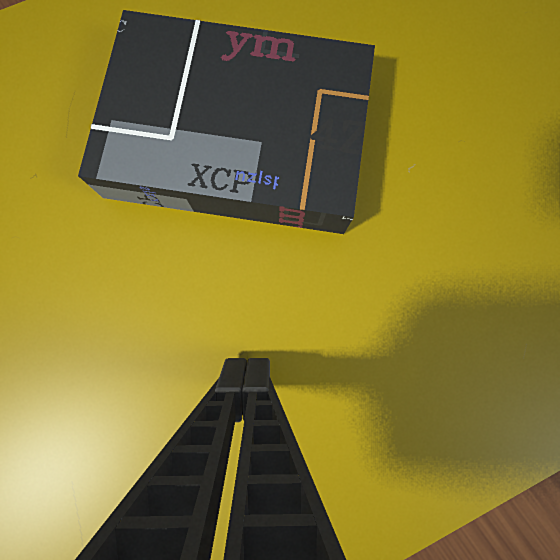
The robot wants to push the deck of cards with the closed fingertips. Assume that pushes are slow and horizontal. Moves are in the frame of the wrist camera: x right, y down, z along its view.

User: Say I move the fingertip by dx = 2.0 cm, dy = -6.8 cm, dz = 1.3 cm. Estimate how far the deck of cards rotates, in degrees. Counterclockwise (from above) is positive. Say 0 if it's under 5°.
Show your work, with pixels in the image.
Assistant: The push goes from (247, 372) to (302, 184).
In the image, it goes mostly up.
The center of mass is at (235, 123). Projected to the push's height, it's at (236, 132).
The push's line passes right of the center of mass.
Pushing up, right of the center of mass, turns it counterclockwise.
Answer: 17
